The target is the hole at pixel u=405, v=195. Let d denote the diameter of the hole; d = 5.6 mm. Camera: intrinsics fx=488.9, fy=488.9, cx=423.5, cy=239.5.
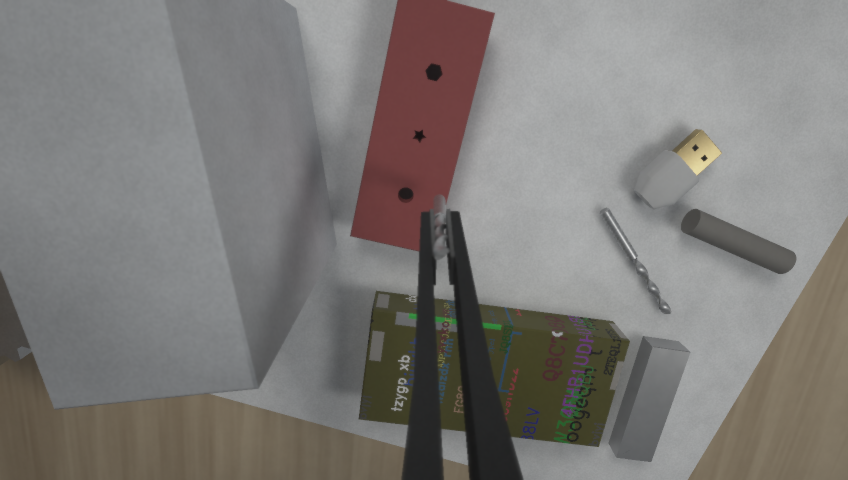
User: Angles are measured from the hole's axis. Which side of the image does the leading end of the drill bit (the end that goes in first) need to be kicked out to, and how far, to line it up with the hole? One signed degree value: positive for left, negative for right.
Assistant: 2°

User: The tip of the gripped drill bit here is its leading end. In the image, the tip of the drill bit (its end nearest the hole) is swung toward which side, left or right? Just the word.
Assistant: right

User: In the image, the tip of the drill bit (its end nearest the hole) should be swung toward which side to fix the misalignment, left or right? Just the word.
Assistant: left

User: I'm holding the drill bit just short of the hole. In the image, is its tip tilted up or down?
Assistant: Up

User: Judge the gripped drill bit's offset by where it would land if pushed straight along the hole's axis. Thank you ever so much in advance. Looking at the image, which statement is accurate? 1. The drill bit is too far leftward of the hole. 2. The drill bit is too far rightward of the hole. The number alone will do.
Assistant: 2

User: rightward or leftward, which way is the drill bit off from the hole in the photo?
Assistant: rightward
